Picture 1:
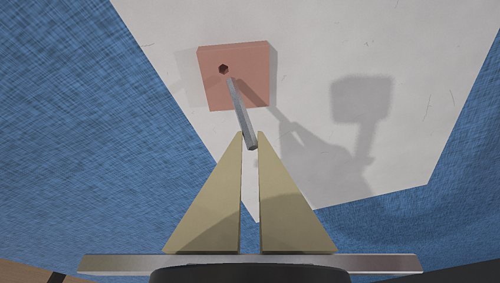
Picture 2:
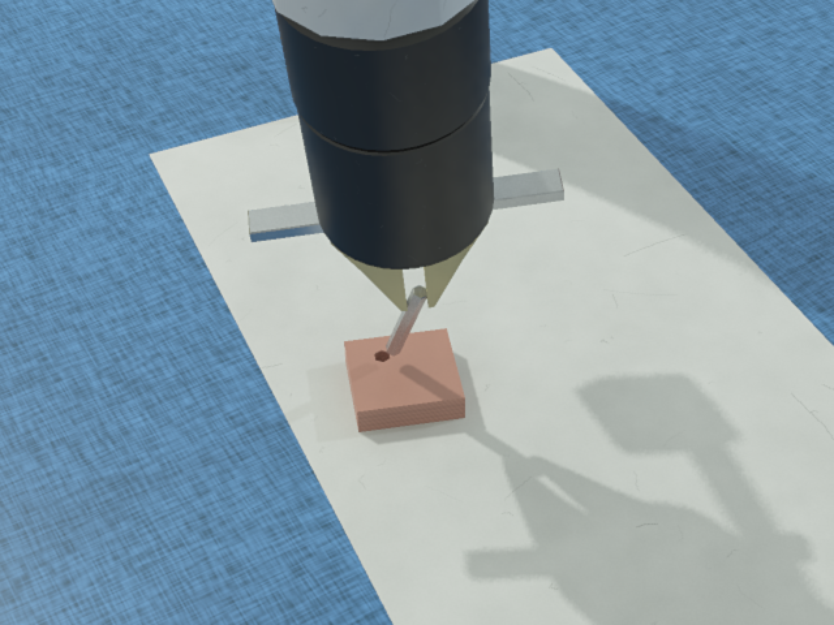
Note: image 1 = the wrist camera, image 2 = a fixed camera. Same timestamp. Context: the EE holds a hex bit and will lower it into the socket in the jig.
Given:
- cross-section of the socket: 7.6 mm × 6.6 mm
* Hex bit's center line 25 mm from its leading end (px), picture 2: (405, 323)
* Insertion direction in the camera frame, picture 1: [-0.07, -0.66, 0.75]
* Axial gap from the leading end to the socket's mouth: 7.5 mm
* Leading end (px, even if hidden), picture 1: (230, 80)
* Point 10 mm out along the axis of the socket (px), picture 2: (381, 339)
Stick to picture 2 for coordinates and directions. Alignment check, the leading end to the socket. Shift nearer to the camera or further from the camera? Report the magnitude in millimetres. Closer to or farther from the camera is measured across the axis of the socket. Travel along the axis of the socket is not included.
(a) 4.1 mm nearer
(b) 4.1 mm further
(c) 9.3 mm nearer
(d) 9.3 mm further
b
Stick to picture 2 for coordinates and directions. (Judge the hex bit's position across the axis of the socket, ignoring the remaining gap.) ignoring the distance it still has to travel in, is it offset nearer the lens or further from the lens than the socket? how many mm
nearer the lens, 4.1 mm
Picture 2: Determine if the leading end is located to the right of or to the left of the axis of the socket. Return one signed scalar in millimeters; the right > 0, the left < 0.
4.7
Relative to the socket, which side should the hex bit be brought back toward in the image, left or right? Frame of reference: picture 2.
Left
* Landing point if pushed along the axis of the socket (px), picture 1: (230, 75)
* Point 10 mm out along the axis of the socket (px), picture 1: (223, 75)
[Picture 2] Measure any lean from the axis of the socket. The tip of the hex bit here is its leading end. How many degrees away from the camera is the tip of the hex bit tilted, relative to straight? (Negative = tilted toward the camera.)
19°
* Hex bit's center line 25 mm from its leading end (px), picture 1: (240, 109)
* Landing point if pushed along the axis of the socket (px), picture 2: (393, 361)
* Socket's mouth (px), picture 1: (223, 69)
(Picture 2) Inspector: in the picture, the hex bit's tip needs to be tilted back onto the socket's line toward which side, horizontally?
Right
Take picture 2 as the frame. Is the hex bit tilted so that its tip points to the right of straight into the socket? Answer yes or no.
no
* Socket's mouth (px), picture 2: (382, 355)
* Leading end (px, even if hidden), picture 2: (392, 349)
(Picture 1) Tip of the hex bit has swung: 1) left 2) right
1
